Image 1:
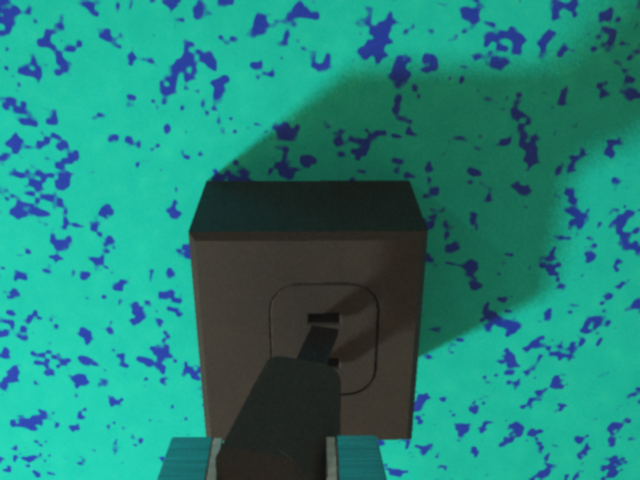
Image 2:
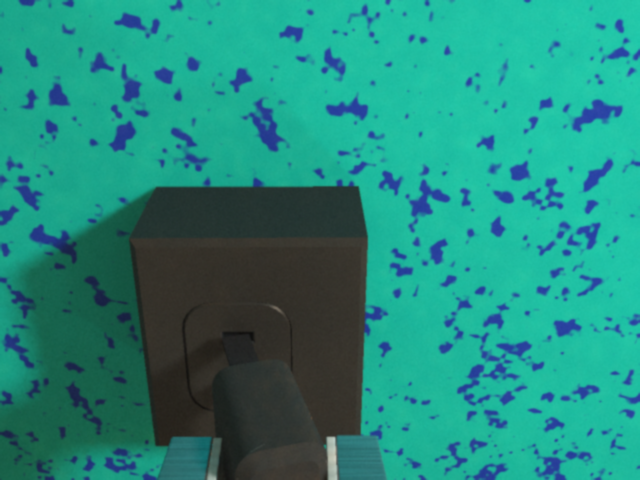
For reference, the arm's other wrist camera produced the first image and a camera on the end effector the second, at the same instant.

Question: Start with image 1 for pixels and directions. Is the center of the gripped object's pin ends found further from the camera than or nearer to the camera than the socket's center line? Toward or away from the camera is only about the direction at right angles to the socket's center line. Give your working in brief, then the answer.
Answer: Image 1: tip at (325, 351), socket at (324, 341)
Image 2: tip at (236, 360), socket at (238, 359)
Let g be the gap along the axis, d the offset away from image 1's camera, and s the offset to the right in image 1
s ≈ 0.2 mm
In image 1 it looks 2.2 mm out along the axis: 0.56 g + 0.83 d = 2.2
In image 2 it looks 0.3 mm out along the axis: 0.59 g - 0.79 d + 0.17 s = 0.3
Solving: g = 2.1 mm, d = 1.2 mm
So: further

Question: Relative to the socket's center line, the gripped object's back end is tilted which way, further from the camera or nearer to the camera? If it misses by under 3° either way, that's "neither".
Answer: neither

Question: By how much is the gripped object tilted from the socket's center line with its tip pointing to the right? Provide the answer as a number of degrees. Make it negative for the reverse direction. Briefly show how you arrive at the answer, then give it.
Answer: Tip at (325, 351)
30 mm back along its center line: (288, 439)
If it were straight, that would be at (329, 439)
The difference has a component of 40.5 px to the left
At about 5.05 px/mm, that's 40.5 / 5.05 = 8.0 mm
Its back end leans asin(8.0 / 30) = 15° that way, so its tip points to the right
So: 15

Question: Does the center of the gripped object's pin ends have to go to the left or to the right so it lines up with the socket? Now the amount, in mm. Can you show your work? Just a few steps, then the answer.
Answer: Tip at (325, 351), socket at (324, 341)
Gap along the axis ≈ 2.1 mm
Pushed straight in, it lands at (325, 345)
Its miss has a component of 0.9 px to the right
Scale that way ≈ 4.2 px/mm
Offset = 0.9 / 4.2 = 0.2 mm
So: left, 0.2 mm
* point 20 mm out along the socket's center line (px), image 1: (326, 395)
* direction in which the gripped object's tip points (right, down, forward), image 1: [0.25, -0.45, 0.86]
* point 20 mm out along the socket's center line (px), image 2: (230, 414)
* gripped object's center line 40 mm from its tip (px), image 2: (274, 476)
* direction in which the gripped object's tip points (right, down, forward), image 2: [-0.28, -0.39, 0.88]
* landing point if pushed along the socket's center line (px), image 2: (237, 355)
